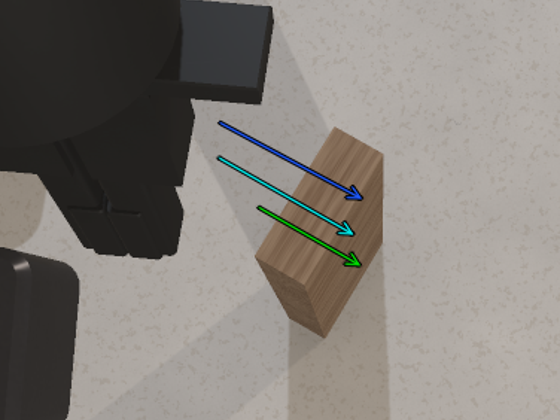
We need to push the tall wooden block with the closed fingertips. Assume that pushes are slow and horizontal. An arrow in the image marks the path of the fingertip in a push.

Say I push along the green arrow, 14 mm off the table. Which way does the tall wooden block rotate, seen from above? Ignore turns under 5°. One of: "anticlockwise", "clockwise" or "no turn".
clockwise
